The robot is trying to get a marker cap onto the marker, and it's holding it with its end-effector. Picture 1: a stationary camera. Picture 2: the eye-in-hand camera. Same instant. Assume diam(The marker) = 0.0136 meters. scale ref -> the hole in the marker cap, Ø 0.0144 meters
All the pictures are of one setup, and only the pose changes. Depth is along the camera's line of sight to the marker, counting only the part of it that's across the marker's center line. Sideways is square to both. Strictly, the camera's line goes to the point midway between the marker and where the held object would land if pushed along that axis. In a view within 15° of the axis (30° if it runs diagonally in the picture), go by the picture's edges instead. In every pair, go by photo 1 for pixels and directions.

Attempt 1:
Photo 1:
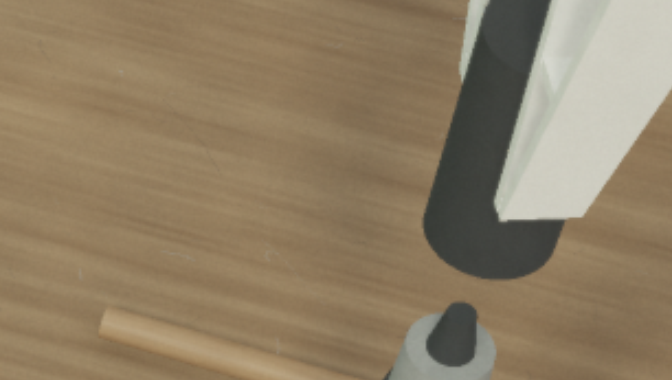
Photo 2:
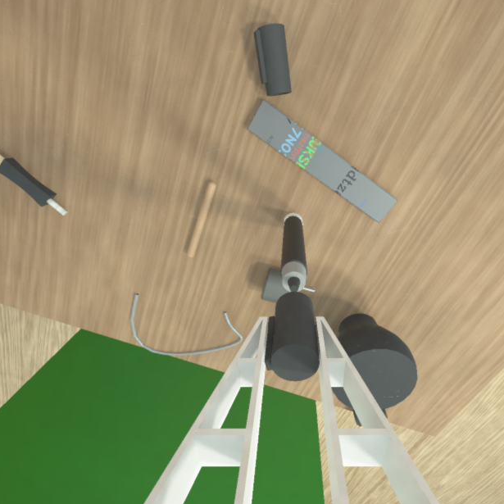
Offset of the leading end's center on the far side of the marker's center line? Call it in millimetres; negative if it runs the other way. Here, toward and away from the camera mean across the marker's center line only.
0.0
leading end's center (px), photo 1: [489, 231]

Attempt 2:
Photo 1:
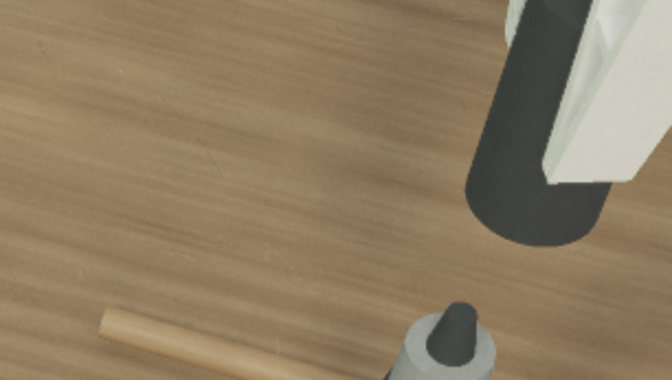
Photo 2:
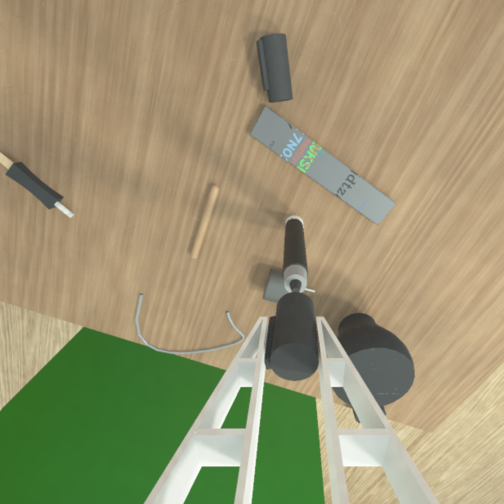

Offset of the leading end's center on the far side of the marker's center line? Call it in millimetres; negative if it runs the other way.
2.2
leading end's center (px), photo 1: [531, 199]

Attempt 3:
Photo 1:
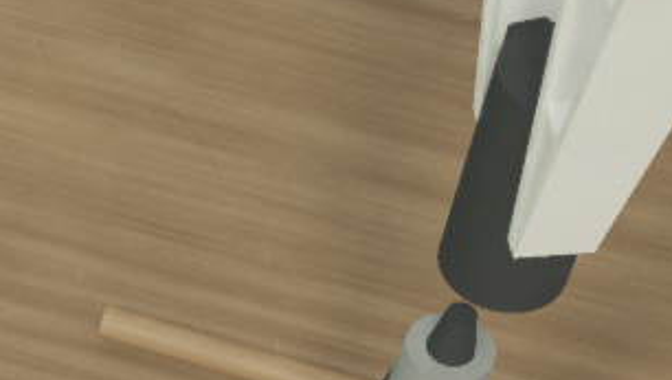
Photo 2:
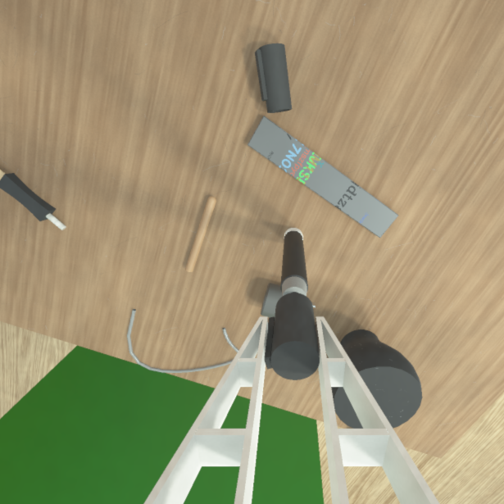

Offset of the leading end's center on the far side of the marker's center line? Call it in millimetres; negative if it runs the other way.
1.6
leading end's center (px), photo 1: [502, 264]

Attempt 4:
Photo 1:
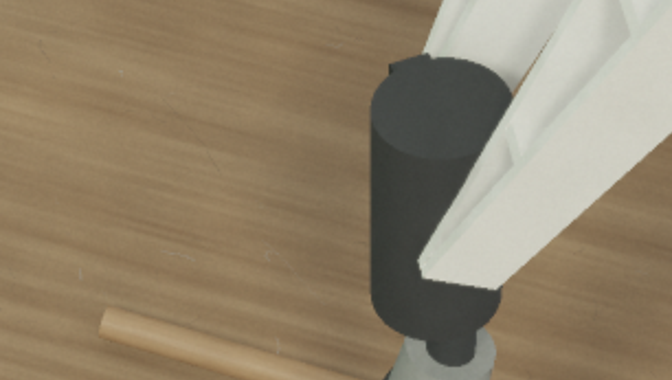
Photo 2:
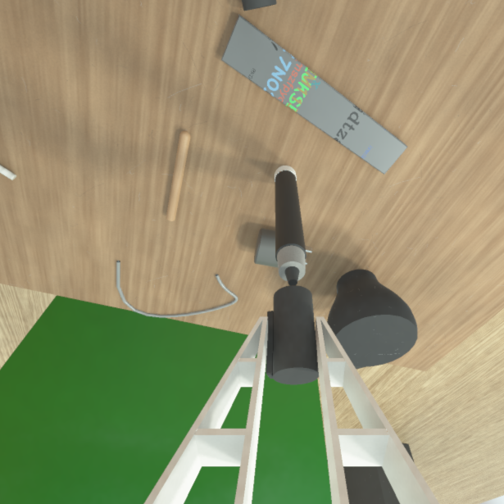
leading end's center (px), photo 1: [435, 293]
